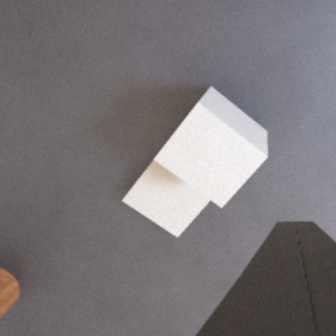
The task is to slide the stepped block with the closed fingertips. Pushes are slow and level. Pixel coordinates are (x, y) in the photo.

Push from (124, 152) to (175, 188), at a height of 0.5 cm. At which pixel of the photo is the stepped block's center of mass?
(206, 154)

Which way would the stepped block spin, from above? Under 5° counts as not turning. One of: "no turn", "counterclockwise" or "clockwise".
counterclockwise
